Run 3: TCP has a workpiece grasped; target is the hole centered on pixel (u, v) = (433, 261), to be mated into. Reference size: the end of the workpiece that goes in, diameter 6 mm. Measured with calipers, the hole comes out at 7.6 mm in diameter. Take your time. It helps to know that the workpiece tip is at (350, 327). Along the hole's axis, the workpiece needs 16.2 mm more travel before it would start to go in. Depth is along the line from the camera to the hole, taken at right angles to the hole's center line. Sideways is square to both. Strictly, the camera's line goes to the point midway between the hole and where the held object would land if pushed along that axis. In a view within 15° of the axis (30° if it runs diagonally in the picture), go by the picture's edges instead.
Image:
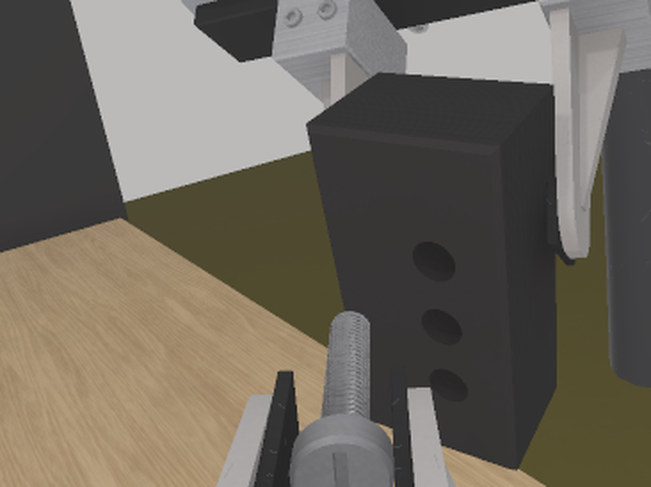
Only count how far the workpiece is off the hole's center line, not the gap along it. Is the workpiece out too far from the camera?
Yes
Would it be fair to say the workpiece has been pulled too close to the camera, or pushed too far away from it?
pushed
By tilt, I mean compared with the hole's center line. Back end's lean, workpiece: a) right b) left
a
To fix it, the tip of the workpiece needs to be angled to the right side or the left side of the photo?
It needs to be angled to the right side.
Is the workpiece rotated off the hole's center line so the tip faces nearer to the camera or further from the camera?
Further
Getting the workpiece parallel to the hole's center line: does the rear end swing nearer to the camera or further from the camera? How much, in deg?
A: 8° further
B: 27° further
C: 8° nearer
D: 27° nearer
B
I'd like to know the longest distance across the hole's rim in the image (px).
48 px
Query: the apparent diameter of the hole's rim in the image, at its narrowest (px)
34 px
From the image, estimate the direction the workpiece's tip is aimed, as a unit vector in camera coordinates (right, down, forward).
[-0.03, -0.39, 0.92]
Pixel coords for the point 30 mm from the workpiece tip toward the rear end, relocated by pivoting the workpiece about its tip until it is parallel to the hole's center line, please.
(214, 485)
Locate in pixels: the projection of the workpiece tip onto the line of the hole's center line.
(382, 324)
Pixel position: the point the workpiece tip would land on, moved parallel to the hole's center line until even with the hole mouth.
(402, 266)
